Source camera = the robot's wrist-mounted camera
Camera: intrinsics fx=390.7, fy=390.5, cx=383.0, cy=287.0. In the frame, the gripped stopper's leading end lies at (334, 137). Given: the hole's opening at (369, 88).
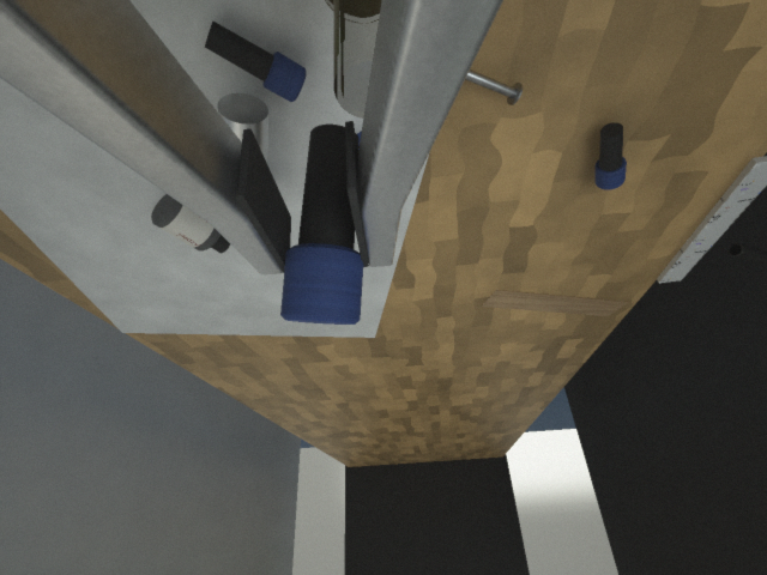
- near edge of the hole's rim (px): (370, 61)
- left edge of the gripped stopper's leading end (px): (310, 135)
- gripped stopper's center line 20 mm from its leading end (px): (328, 222)
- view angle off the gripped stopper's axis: 62 degrees
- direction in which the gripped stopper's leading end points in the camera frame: [0.06, -0.99, 0.14]
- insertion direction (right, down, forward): [-0.06, -0.89, 0.46]
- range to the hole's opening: 9.6 cm
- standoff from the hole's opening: 6.1 mm
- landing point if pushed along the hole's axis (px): (334, 119)
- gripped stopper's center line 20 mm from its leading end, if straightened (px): (334, 206)
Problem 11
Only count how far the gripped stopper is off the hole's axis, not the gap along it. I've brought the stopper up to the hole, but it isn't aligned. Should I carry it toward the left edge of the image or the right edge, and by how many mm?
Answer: The right edge, 8.1 mm
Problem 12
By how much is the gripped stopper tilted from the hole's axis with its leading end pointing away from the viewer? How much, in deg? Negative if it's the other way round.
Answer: -20
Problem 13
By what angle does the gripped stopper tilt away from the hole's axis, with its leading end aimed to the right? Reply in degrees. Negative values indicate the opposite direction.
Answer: 5
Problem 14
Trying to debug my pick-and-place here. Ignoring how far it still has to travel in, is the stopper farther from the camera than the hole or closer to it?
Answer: Farther
